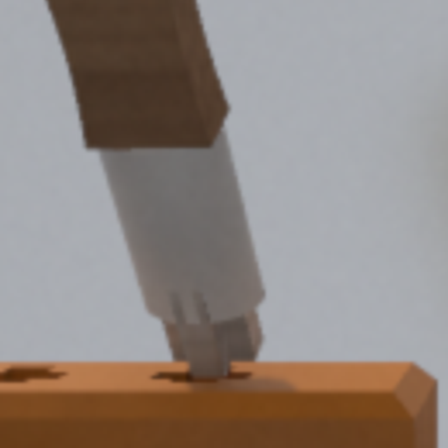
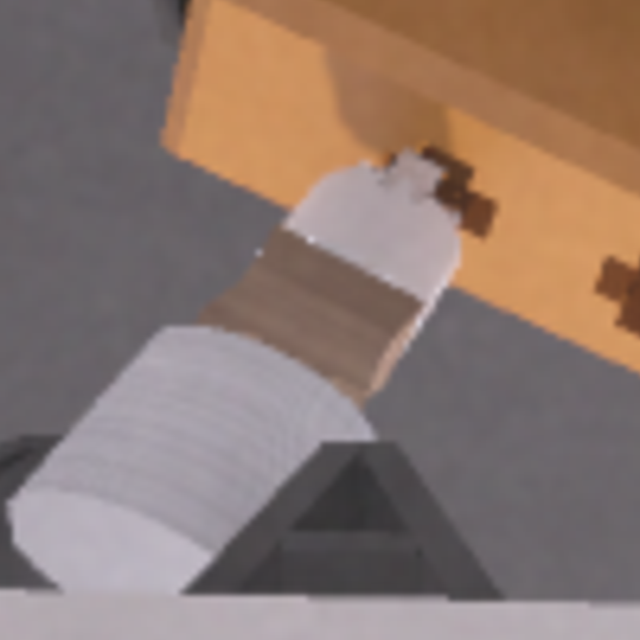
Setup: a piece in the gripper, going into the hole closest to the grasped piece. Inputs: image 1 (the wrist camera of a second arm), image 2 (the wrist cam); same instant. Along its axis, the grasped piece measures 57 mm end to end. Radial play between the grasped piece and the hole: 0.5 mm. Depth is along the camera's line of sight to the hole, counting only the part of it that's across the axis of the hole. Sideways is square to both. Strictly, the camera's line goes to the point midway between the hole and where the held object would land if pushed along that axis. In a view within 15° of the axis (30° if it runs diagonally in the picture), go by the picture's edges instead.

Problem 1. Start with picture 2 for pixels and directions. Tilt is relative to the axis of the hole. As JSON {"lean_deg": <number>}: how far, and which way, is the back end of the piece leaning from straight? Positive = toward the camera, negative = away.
{"lean_deg": 29}
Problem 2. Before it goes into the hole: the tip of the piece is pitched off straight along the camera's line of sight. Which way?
Away from the lens
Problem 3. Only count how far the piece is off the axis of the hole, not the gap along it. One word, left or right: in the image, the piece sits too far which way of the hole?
left
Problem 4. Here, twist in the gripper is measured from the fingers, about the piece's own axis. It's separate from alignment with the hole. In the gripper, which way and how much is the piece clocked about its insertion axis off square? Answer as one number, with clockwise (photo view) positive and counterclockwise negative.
29°
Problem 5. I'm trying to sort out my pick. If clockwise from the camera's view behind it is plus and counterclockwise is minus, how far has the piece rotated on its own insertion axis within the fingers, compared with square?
29°
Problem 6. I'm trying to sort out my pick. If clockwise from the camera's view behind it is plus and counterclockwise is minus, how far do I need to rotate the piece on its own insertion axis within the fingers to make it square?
-29°
